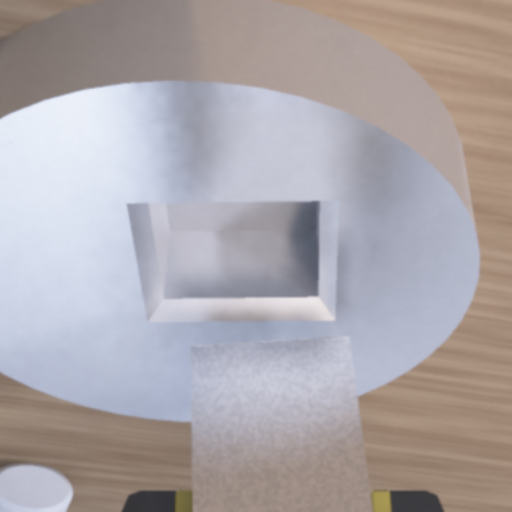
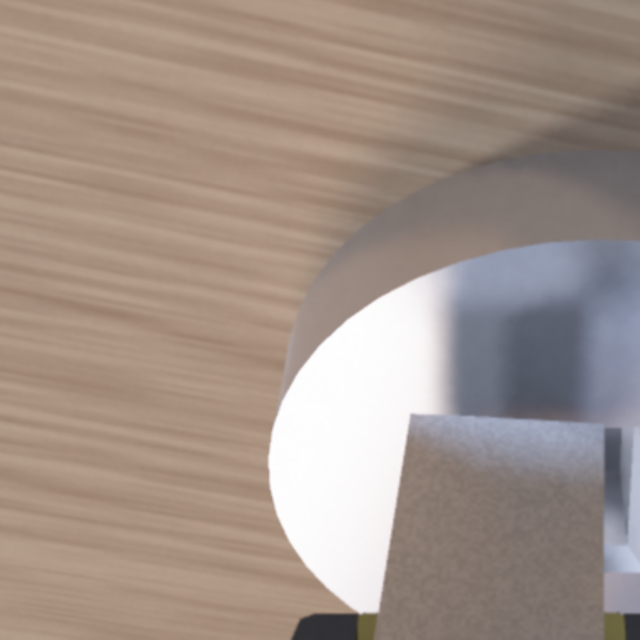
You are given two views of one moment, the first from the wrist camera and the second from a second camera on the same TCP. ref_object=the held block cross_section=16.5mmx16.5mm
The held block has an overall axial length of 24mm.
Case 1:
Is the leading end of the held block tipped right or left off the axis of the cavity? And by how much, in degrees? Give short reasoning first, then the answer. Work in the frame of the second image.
Leading end at [506, 480]
10 mm back along its center line: [498, 579]
If it were straight, that would be at [507, 579]
The difference has a component of 8.7 px left
At about 12.18 px/mm, that's 8.7 / 12.18 = 0.7 mm
Its tail end leans asin(0.7 / 10) = 4° that way, so its leading end points right
Answer: 4° right
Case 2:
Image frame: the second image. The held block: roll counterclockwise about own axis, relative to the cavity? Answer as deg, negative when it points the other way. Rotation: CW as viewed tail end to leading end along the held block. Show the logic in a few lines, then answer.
Across its leading end, its midline runs from [413, 475] to [600, 486]
Matched to the cavity, that would run from [413, 476] to [600, 485]
So it's rolled about 1° clockwise
Answer: -1
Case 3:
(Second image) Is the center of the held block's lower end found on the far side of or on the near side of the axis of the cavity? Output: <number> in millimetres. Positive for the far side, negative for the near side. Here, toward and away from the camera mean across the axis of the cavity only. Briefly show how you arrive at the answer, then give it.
The second image: leading end at [506, 480], cavity at [541, 503]
The first image: leading end at [270, 381], cavity at [237, 265]
Let g be the gap along the axis, d the offset away from the second image's camera, and s the offset to the right in the second image
s ≈ -3.2 mm
In the second image it looks -2.0 mm out along the axis: 0.78 g + 0.62 d + 0.01 s = -2.0
In the first image it looks 12.2 mm out along the axis: 0.81 g - 0.58 d + 0.05 s = 12.2
Solving: g = 6.8 mm, d = -11.8 mm
Answer: -11.8
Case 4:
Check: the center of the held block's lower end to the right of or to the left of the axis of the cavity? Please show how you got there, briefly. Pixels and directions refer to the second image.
Leading end at [506, 480], cavity at [541, 503]
Gap along the axis ≈ 6.8 mm
Pushed straight in, it lands at [505, 420]
Its miss has a component of 33.8 px left
Scale that way ≈ 10.53 px/mm
Offset = 33.8 / 10.53 = 3.2 mm
Answer: Left
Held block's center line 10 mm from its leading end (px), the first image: [277, 469]
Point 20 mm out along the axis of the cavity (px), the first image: [230, 444]
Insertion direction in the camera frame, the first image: [0.00, -0.67, 0.74]
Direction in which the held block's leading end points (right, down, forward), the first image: [-0.07, -0.66, 0.74]
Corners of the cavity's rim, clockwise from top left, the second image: [447, 442], [635, 440], [628, 561], [453, 562]
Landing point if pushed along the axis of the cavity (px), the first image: [271, 326]
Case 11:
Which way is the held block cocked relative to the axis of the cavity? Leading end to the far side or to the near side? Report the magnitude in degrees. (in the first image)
0°
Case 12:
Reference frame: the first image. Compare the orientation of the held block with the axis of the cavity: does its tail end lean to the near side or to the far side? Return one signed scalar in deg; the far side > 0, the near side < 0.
0
